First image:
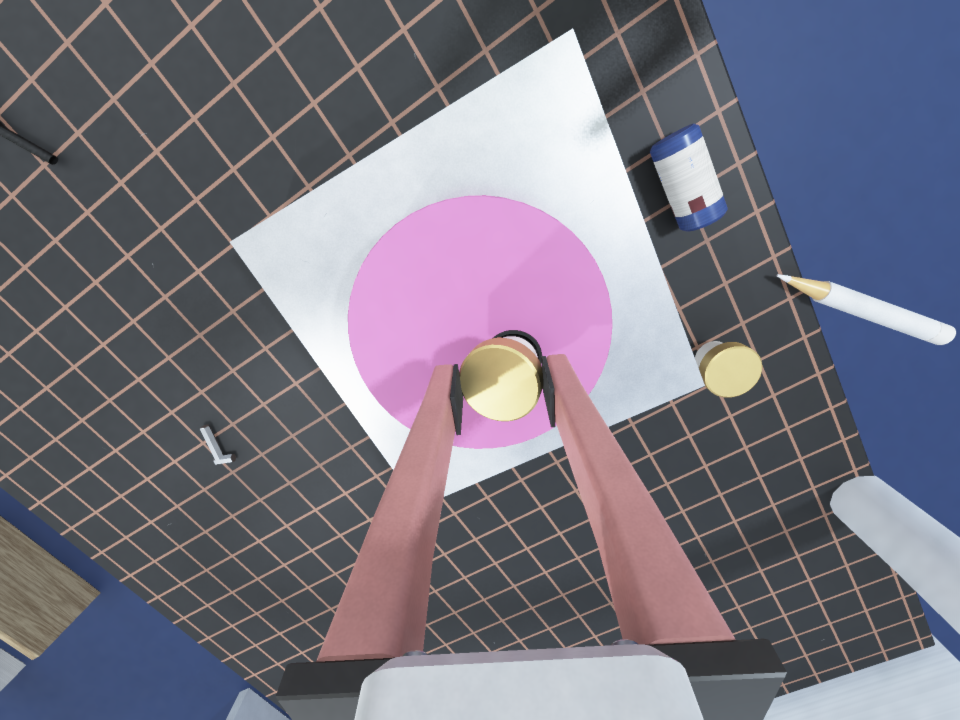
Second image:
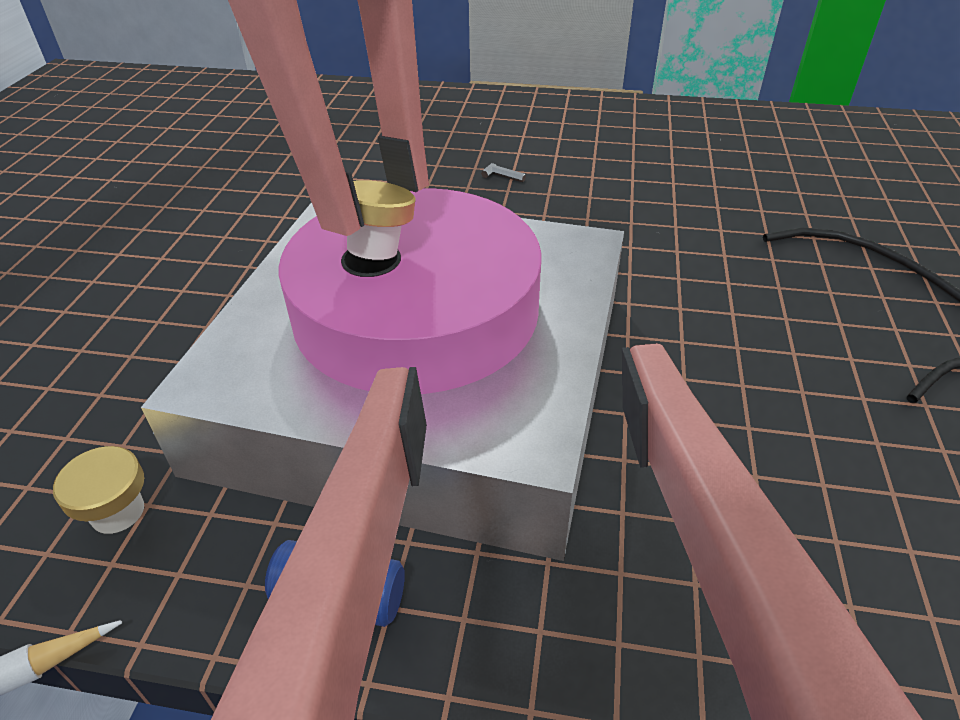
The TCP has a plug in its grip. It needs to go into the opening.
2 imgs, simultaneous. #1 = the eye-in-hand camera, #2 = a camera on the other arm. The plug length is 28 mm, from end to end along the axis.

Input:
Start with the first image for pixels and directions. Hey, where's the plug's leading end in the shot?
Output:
(513, 359)

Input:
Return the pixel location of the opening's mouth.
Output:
(512, 358)

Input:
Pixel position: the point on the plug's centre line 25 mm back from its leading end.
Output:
(499, 382)

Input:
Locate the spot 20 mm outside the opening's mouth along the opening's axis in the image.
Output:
(515, 375)

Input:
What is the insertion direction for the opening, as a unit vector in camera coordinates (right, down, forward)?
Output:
[0.02, -0.37, 0.93]

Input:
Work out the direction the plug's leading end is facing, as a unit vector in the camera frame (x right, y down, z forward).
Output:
[0.30, -0.38, 0.88]

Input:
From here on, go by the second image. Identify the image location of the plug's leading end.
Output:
(372, 249)

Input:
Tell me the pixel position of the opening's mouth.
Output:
(371, 257)

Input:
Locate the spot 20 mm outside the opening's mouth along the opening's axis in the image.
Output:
(365, 221)

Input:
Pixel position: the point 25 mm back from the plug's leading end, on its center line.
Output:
(376, 198)

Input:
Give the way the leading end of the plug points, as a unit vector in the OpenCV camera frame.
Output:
[-0.16, 0.86, 0.48]

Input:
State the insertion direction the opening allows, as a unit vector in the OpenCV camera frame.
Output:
[0.01, 0.73, 0.68]

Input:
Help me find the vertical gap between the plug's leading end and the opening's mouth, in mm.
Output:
5 mm

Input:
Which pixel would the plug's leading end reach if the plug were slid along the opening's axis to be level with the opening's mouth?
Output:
(373, 258)

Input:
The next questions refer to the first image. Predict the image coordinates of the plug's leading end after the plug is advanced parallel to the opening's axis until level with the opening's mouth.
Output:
(512, 355)

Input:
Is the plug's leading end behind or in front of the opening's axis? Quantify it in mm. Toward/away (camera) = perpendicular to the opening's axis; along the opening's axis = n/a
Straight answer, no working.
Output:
in front, 2 mm

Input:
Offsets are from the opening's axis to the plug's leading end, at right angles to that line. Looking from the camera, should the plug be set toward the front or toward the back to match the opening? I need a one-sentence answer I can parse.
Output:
It should be set toward the back.

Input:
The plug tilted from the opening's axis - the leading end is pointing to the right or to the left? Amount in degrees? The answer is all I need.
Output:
right, 16°

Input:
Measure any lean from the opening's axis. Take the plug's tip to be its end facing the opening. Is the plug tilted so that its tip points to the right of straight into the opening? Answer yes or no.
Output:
yes

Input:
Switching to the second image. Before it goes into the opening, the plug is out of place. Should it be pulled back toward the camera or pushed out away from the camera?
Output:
Pushed out

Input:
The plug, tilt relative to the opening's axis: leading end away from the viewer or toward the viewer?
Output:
toward
